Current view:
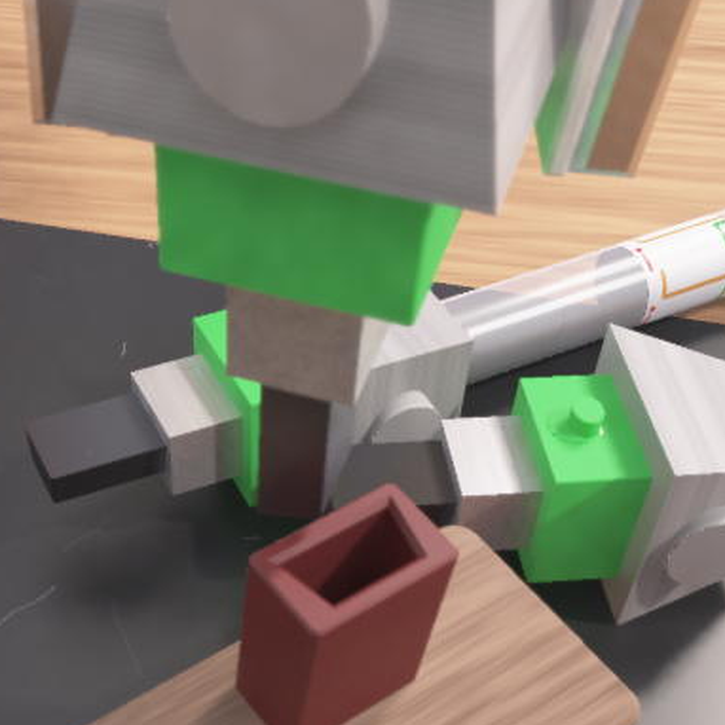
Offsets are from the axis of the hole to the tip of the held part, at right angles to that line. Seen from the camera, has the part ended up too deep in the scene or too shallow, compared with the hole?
Too deep

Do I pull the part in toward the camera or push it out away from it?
Pull it in toward the camera, 7.6 mm.

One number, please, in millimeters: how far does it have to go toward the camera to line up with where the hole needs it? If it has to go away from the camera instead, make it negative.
+7.6 mm

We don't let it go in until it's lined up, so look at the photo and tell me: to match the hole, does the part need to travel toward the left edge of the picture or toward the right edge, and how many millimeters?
Toward the right edge, 7.3 mm

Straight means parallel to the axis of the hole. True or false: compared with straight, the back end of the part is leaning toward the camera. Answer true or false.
false

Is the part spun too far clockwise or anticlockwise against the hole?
anticlockwise

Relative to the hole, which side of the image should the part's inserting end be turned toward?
Left

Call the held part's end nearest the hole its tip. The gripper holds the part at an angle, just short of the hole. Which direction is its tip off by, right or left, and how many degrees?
Right, 4 degrees
